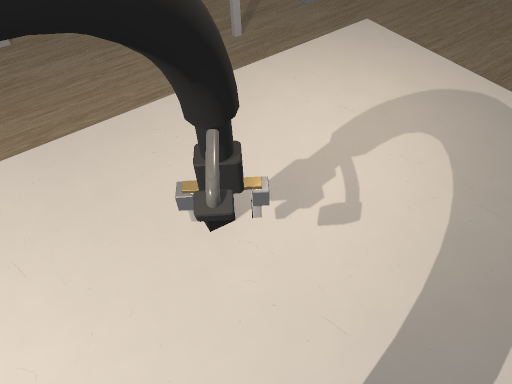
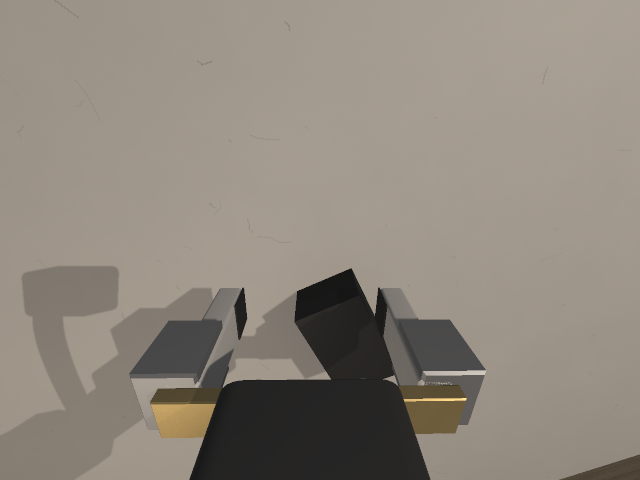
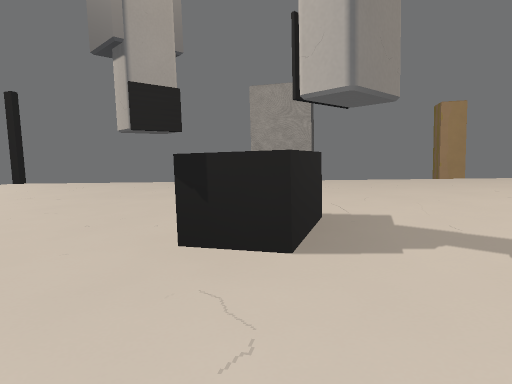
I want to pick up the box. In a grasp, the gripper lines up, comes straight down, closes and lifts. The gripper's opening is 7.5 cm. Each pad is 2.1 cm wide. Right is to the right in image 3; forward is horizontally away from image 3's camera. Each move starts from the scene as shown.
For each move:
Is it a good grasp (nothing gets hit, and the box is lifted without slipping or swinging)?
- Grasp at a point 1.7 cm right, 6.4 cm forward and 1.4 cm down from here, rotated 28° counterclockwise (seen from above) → Yes
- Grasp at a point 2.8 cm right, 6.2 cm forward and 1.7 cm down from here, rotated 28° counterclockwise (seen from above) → Yes
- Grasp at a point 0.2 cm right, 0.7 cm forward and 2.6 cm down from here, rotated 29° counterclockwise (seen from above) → Yes
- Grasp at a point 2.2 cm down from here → No
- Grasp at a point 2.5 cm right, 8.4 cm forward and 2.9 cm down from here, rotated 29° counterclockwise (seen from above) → Yes
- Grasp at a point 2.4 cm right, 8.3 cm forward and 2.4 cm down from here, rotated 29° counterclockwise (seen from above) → Yes
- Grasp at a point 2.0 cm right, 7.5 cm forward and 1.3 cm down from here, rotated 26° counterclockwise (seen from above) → Yes
